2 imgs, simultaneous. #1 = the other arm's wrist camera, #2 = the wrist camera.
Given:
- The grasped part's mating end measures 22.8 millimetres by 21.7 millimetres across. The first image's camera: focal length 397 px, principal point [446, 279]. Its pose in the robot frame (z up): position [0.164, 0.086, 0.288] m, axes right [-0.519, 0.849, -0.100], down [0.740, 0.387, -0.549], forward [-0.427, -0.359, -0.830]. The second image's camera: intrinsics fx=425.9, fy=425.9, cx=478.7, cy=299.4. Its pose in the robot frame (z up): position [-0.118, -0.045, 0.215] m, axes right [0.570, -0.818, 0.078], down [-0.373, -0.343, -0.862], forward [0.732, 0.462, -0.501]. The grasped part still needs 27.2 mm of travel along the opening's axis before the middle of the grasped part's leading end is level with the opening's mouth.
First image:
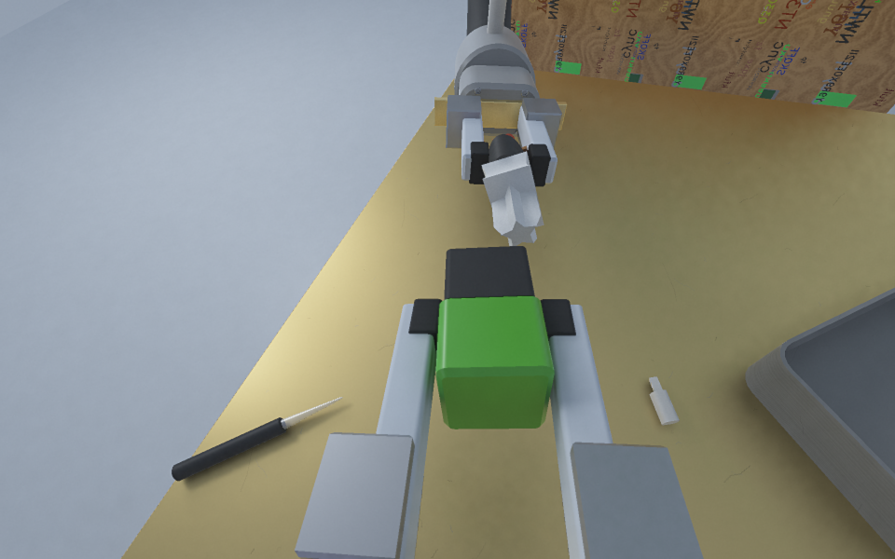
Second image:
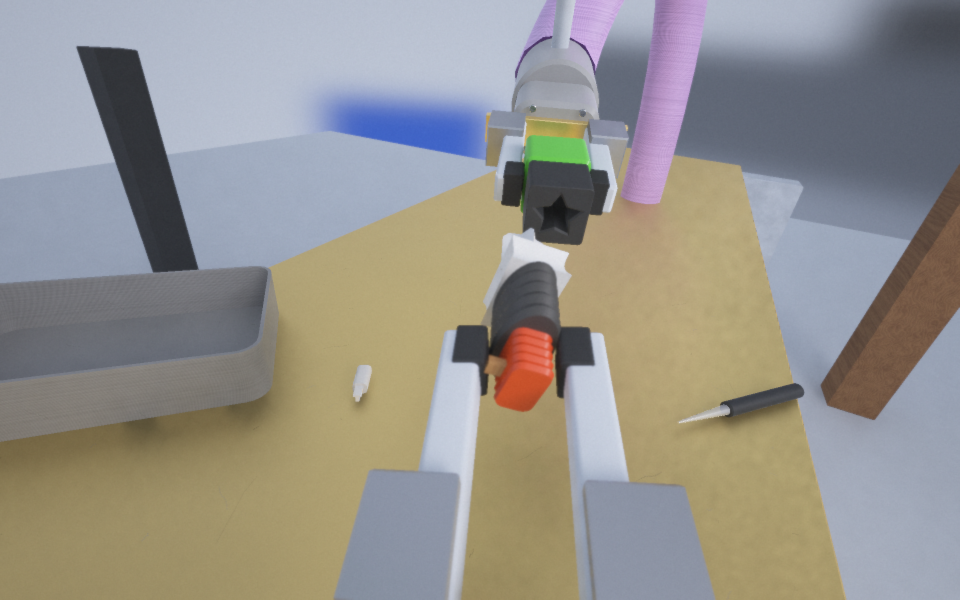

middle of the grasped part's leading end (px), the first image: [520, 234]
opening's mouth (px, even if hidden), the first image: [486, 277]
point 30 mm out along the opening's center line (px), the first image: [483, 235]
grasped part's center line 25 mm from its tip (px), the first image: [515, 205]
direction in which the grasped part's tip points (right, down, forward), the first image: [-0.03, 0.70, -0.72]
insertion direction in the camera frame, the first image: [-0.03, 0.69, -0.73]
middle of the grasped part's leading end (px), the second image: [523, 242]
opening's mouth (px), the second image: [556, 216]
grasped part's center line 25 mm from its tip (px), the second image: [523, 276]
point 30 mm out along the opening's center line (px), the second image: [560, 251]
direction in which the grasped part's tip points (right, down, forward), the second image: [0.08, -0.67, 0.74]
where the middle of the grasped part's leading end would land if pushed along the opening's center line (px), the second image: [523, 212]
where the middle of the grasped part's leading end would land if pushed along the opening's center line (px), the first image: [526, 273]
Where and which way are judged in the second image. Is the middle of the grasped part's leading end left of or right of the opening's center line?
left
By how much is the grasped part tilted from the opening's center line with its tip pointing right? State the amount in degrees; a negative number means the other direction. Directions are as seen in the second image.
0
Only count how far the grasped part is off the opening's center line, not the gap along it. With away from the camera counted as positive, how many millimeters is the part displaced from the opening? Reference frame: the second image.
-4.3 mm
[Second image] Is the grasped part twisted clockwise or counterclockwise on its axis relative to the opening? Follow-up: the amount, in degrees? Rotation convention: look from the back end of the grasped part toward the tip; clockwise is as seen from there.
15° clockwise
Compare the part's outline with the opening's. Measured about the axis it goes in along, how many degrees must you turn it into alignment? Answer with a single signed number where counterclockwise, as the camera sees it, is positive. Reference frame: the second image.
+15 degrees
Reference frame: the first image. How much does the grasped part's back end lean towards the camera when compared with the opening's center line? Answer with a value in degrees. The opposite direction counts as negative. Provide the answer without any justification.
1
